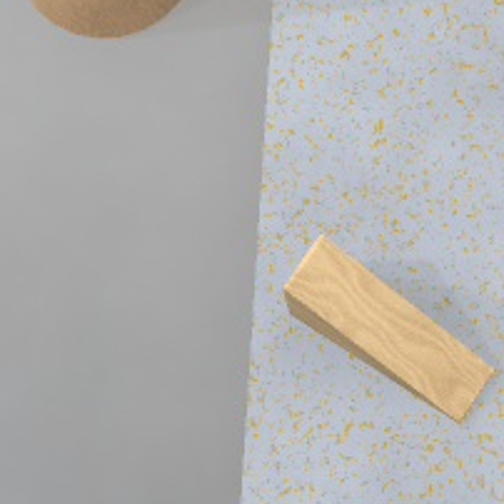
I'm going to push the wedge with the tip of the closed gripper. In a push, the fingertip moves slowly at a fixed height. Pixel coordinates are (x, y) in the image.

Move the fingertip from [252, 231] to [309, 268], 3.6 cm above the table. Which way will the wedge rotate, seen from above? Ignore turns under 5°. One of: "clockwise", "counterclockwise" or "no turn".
no turn

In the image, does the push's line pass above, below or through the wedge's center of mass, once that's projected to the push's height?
Through it

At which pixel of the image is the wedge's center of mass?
[366, 318]

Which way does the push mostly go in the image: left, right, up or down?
right
